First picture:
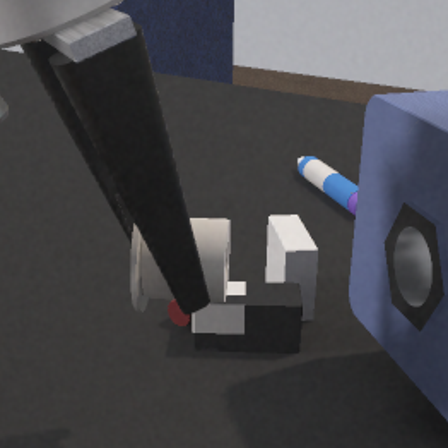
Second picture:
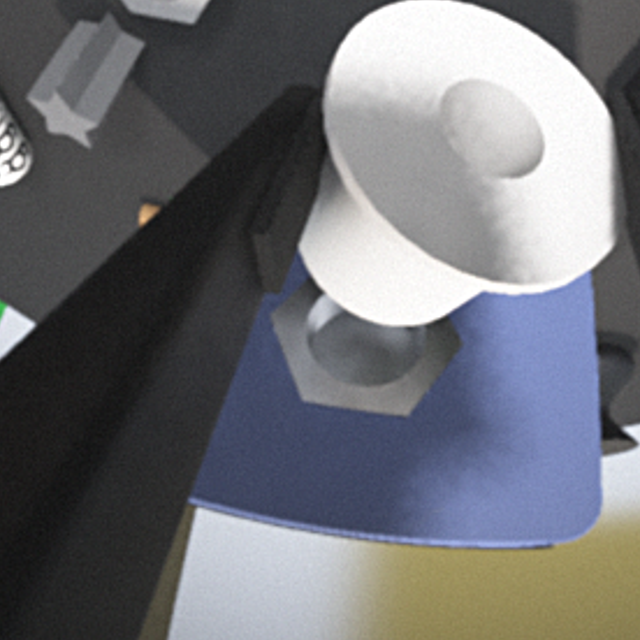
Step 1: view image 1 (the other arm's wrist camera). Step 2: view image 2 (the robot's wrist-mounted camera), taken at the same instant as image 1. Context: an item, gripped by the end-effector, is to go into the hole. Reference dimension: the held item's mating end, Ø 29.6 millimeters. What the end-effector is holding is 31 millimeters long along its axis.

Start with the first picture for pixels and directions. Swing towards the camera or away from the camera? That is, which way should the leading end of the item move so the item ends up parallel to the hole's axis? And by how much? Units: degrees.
17° away
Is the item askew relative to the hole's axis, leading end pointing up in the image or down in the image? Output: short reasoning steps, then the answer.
Leading end at (227, 261)
30 mm back along its center line: (144, 256)
If it were straight, that would be at (144, 269)
The difference has a component of 13.1 px up in the image
At about 2.82 px/mm, that's 13.1 / 2.82 = 4.6 mm
Its tail end leans asin(4.6 / 30) = 9° that way, so its leading end points down in the image
So: Down
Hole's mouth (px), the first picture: (412, 266)
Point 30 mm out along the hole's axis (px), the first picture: (336, 274)
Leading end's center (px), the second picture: (390, 234)
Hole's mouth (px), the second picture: (366, 332)
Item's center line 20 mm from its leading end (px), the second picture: (450, 173)
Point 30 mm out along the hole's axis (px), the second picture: (370, 287)
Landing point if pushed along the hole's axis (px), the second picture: (373, 364)
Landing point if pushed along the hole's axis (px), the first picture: (411, 242)
